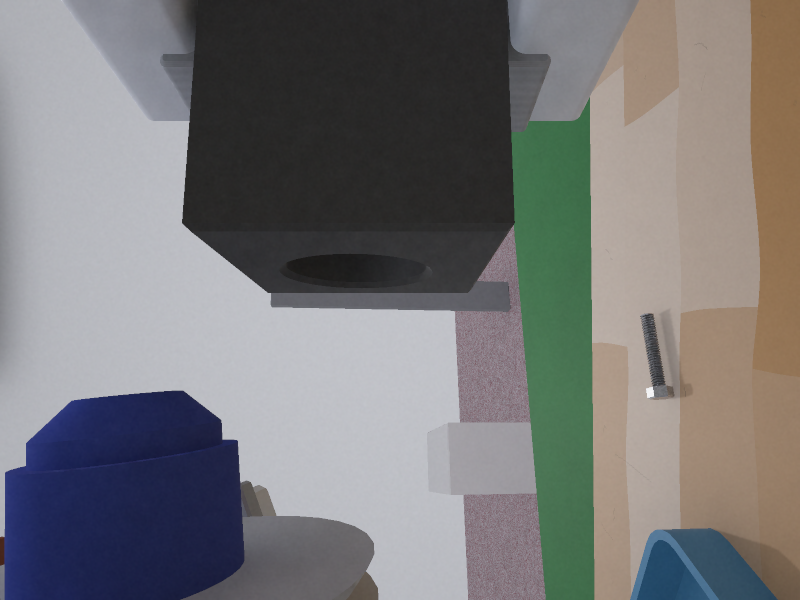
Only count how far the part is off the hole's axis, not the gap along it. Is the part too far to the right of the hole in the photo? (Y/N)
N
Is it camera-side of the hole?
Yes.
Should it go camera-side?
No.
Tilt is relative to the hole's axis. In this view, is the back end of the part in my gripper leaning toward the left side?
No
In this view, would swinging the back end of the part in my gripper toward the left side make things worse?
No
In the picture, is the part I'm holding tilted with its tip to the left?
Yes
